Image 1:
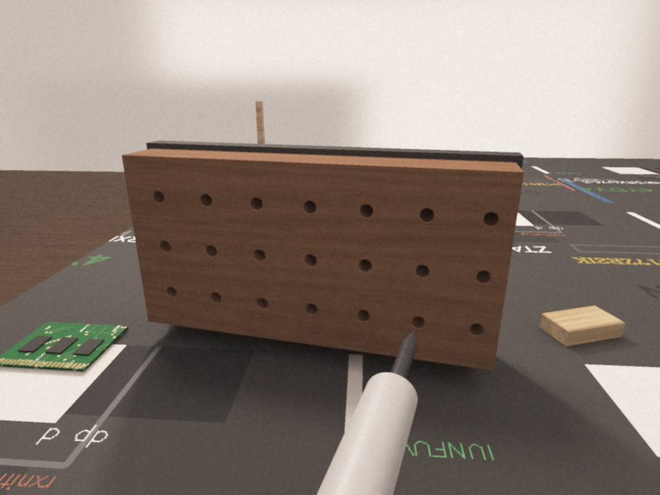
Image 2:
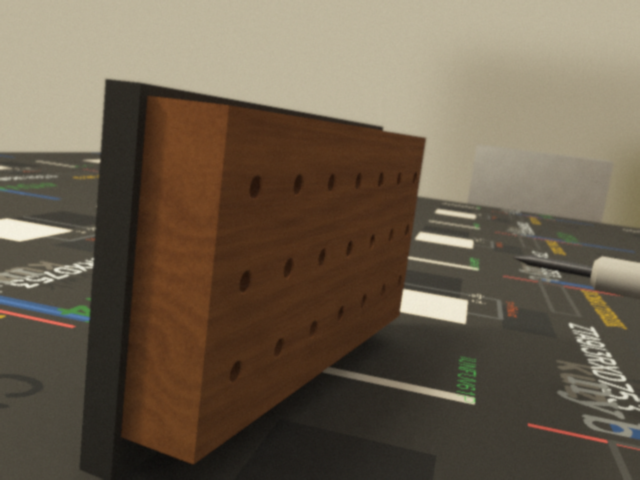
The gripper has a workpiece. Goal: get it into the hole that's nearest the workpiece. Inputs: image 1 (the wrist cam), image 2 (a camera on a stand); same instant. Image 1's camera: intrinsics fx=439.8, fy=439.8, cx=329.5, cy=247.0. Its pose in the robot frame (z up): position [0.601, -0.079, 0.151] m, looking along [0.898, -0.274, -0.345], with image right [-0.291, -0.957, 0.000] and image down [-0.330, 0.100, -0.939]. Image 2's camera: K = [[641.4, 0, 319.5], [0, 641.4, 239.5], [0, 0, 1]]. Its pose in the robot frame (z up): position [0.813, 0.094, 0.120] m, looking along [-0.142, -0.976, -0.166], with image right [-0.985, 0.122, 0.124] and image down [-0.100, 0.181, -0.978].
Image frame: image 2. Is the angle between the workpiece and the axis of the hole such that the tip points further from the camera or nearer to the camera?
Further
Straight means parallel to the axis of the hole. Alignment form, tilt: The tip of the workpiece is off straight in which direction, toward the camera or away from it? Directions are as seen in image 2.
The tip is off straight by 6° away from the camera.
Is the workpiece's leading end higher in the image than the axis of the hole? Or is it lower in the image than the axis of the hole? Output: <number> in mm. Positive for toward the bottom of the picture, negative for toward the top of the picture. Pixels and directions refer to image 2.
-1
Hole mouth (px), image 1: (422, 271)
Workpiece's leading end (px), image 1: (413, 333)
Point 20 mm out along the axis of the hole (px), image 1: (419, 292)
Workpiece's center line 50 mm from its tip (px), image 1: (370, 454)
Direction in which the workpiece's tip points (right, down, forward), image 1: [0.34, -0.32, 0.88]
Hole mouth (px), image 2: (391, 235)
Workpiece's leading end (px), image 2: (513, 257)
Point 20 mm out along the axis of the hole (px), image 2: (438, 244)
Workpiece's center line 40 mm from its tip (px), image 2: (627, 279)
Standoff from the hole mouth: 50 mm
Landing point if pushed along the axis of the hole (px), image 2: (391, 234)
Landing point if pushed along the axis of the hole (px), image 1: (422, 270)
